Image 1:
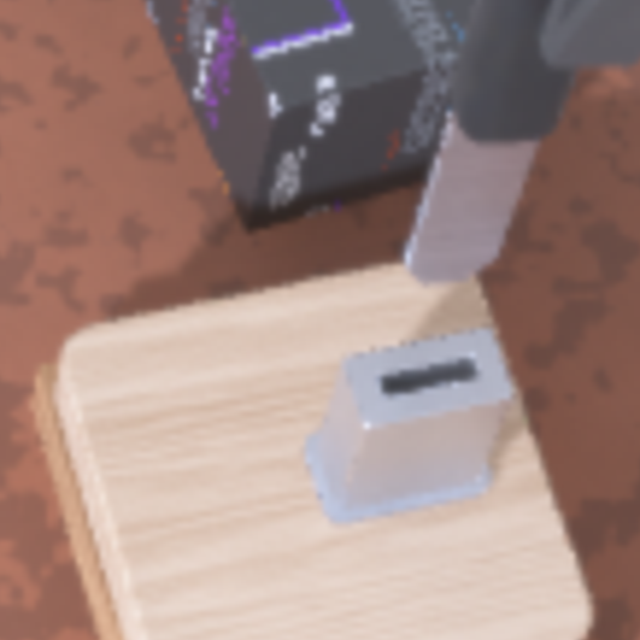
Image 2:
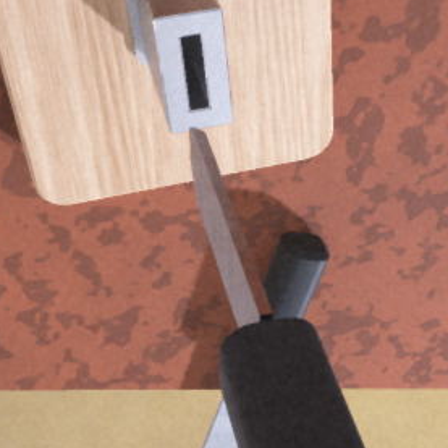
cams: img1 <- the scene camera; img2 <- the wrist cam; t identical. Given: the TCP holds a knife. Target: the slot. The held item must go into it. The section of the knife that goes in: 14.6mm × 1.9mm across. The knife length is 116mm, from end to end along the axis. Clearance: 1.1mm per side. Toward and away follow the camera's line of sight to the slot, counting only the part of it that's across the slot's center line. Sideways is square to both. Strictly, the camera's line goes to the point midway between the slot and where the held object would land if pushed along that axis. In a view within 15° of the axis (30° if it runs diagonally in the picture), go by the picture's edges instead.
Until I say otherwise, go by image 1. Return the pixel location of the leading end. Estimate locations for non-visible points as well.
[442, 281]

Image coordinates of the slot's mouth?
[428, 375]

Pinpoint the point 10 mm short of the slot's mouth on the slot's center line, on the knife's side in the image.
[438, 348]

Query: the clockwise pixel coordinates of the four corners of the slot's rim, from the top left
[377, 375], [473, 355], [480, 376], [384, 396]

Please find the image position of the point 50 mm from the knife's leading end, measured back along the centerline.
[496, 125]

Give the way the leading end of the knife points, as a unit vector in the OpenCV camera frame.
[-0.01, 0.44, 0.90]

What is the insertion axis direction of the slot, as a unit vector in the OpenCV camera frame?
[-0.01, 0.44, 0.90]

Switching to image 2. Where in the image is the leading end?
[192, 143]

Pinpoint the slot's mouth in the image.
[195, 74]

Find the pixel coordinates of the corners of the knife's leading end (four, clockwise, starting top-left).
[189, 127], [194, 126], [195, 159], [190, 159]

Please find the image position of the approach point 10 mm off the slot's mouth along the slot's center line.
[205, 99]

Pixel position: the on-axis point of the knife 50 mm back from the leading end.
[257, 328]

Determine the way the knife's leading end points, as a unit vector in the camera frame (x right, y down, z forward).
[-0.27, -0.64, 0.71]

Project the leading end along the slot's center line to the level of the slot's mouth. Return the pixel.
[169, 79]

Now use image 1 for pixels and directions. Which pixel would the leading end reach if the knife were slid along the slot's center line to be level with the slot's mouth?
[419, 348]

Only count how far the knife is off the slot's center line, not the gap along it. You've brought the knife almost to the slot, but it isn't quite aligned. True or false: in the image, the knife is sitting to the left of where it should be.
True

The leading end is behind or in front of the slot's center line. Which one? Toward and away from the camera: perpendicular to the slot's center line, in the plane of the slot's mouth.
behind

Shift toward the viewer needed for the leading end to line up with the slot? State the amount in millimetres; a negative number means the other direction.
4.3

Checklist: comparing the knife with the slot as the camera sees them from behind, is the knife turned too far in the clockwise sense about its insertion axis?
Yes

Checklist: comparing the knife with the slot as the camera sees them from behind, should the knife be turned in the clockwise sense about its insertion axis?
No

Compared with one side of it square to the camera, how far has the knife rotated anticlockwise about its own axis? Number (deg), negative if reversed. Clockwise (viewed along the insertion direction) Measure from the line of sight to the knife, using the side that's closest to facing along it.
29
